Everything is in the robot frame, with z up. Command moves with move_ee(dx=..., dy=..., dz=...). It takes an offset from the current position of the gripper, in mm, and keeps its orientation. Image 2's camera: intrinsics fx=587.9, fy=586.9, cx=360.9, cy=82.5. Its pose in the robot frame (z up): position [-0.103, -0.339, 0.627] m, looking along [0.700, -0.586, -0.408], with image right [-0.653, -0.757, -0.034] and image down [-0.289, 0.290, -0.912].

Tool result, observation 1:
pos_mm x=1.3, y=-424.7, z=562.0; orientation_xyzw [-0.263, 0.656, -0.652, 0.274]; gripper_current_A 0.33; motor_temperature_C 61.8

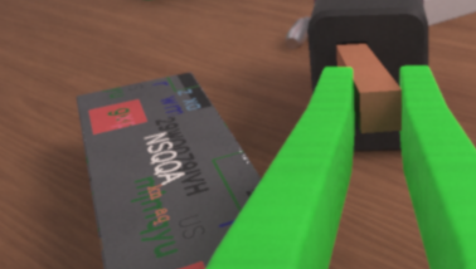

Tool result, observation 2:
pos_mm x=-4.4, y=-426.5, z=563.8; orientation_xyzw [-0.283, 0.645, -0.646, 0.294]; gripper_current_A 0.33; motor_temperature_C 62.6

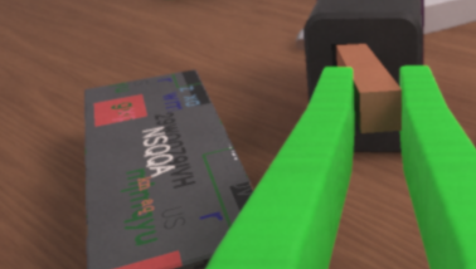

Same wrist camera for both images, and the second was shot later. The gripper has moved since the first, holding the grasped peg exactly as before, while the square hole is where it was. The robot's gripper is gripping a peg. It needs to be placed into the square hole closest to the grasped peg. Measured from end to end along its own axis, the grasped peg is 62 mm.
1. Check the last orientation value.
[-0.283, 0.645, -0.646, 0.294]

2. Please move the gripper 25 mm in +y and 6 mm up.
move_ee(dx=0.0, dy=25.0, dz=6.0)
